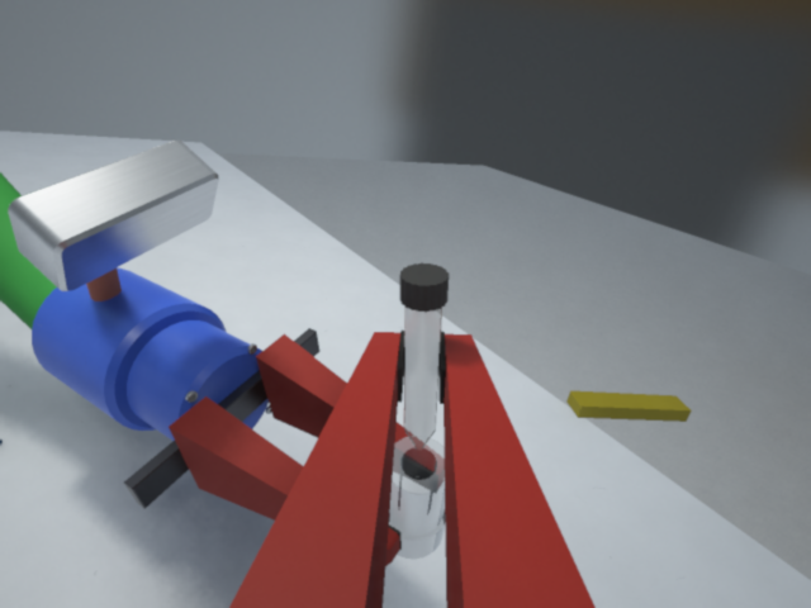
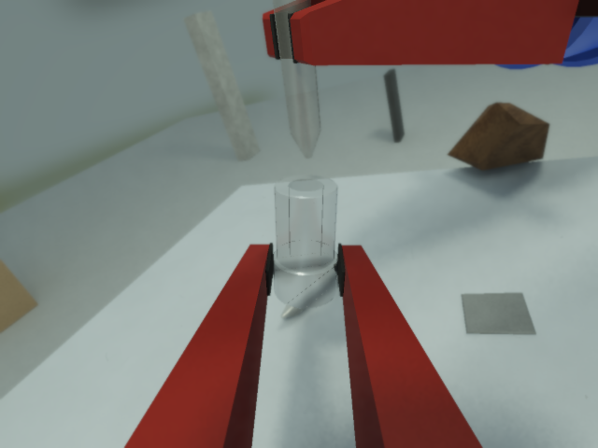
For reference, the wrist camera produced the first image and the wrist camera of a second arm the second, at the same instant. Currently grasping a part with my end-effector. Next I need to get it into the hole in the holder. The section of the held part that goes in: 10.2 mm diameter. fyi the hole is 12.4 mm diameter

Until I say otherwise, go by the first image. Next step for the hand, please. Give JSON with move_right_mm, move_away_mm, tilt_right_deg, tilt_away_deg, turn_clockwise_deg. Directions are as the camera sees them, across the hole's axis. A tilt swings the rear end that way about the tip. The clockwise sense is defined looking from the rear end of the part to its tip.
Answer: {"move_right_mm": 0.5, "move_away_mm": 0.6, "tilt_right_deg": 3, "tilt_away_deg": -9, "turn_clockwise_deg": 0}
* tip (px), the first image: [419, 447]
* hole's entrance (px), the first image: [419, 463]
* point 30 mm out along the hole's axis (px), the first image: [425, 407]
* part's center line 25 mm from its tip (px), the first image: [421, 388]
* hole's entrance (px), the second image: [306, 184]
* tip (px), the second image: [308, 157]
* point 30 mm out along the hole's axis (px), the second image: [306, 95]
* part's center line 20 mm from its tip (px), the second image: [301, 97]
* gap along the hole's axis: 10.1 mm
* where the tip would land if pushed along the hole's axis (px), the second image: [308, 185]
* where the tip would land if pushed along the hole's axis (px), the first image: [417, 464]
